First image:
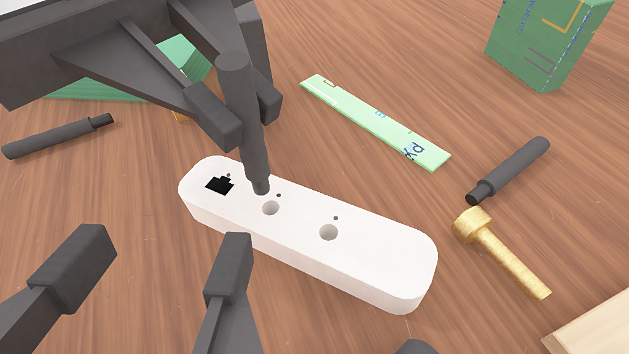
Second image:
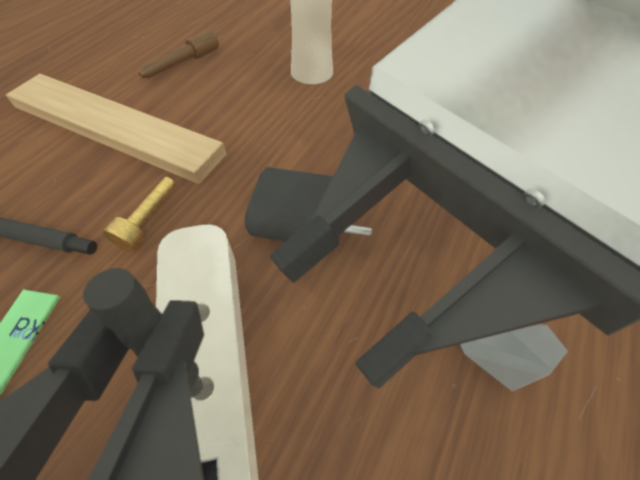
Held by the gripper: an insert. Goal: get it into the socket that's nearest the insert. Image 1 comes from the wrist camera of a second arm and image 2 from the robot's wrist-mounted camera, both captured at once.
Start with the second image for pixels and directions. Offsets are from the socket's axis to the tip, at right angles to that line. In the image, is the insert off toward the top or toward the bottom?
Bottom
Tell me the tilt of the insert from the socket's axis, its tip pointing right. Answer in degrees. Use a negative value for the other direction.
-0.4
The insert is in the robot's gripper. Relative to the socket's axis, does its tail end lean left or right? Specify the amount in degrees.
0.4° right
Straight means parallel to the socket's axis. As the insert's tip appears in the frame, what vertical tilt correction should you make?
Tip tilted up
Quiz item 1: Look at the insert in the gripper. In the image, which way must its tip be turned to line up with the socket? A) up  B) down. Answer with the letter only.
A
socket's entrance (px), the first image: (270, 207)
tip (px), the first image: (261, 189)
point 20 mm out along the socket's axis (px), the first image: (262, 178)
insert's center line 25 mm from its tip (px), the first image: (252, 149)
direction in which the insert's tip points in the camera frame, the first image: [0.00, 0.59, 0.81]
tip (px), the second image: (192, 386)
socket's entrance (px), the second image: (202, 388)
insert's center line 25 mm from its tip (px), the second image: (167, 357)
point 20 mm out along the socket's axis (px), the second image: (184, 373)
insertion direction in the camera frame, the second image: [-0.01, 0.56, 0.83]
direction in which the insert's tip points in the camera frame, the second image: [-0.01, 0.62, 0.78]
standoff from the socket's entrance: 12 mm
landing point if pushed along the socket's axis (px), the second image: (201, 394)
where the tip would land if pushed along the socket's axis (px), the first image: (266, 205)
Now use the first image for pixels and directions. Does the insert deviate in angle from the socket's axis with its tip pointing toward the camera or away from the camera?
away
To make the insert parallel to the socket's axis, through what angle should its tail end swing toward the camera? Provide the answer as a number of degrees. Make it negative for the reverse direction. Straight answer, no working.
-4.1
